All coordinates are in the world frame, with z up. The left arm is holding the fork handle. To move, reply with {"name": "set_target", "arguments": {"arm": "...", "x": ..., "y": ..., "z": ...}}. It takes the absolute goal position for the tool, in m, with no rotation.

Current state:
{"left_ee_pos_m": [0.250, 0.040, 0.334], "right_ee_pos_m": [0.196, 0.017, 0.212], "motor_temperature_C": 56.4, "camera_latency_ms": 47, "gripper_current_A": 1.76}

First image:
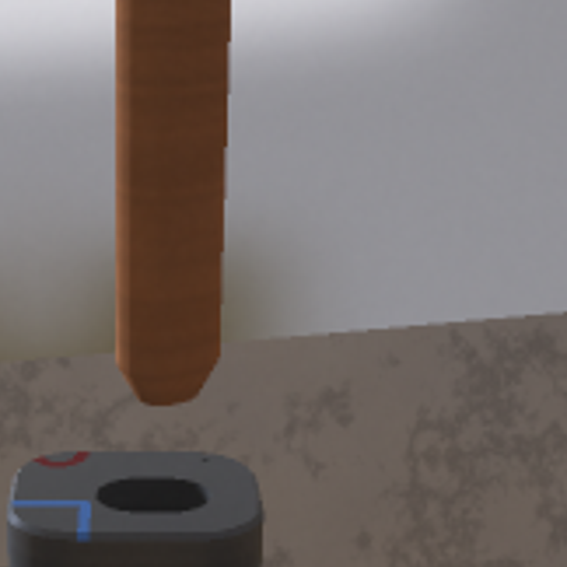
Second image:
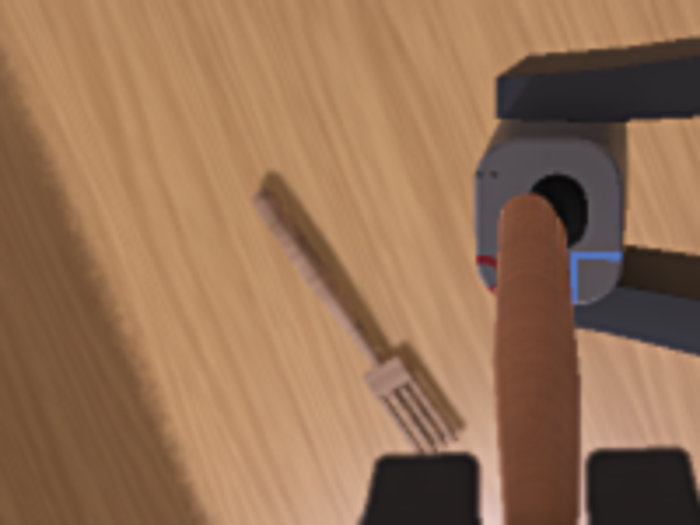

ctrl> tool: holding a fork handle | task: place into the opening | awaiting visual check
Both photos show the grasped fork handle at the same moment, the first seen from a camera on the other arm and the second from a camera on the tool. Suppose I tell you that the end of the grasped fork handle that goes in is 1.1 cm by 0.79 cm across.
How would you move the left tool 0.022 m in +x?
{"name": "set_target", "arguments": {"arm": "left", "x": 0.272, "y": 0.040, "z": 0.334}}
